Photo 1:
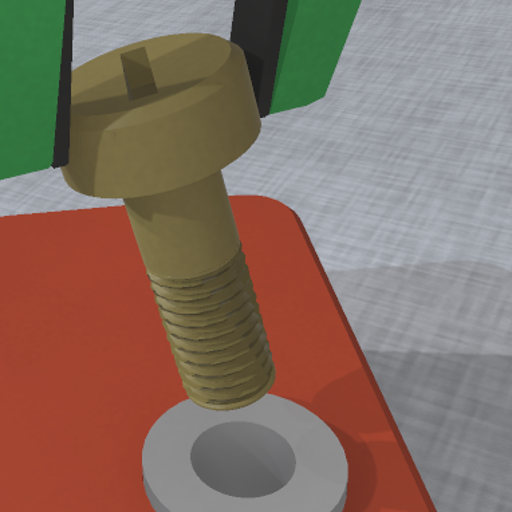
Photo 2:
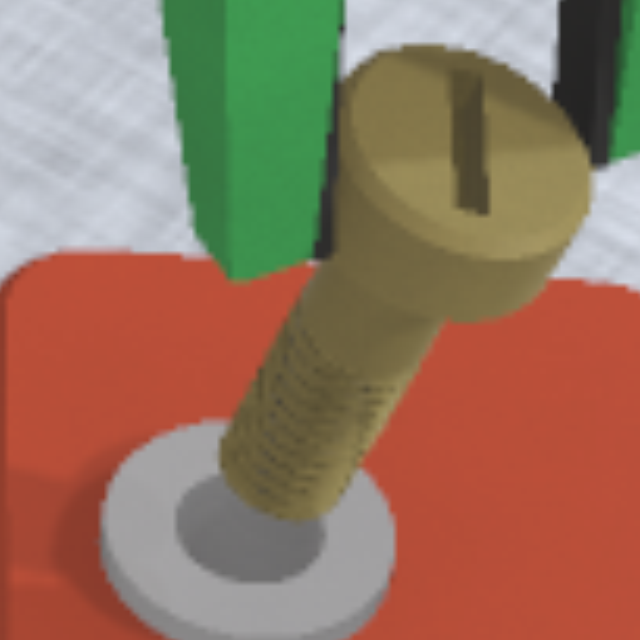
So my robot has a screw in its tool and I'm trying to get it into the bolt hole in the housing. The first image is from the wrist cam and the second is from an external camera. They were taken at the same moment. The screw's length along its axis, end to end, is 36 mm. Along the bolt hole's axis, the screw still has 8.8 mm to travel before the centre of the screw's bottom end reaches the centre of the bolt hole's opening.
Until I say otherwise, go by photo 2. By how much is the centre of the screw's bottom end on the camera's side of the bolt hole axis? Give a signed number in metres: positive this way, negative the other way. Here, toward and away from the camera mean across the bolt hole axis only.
0.002

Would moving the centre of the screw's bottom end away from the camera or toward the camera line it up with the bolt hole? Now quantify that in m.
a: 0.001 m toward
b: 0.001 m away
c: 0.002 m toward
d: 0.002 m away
d

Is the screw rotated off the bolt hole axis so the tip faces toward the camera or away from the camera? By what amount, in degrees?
1° away

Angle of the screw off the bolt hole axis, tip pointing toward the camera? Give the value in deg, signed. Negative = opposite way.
-1

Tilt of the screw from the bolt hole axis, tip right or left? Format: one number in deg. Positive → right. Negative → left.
-13

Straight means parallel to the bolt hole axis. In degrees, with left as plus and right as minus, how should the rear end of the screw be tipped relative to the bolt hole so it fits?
+13°
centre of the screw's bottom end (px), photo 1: (230, 381)
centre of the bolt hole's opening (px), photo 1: (242, 457)
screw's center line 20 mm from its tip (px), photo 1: (182, 223)
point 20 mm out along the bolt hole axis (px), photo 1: (242, 309)
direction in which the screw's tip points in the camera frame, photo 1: [0.32, 0.86, 0.40]
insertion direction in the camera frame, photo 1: [0.11, 0.87, 0.48]
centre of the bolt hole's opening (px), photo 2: (249, 527)
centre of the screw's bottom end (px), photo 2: (279, 470)
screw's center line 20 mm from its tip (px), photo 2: (380, 294)
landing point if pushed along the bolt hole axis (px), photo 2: (261, 552)
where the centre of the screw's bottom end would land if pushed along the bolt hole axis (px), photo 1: (231, 442)
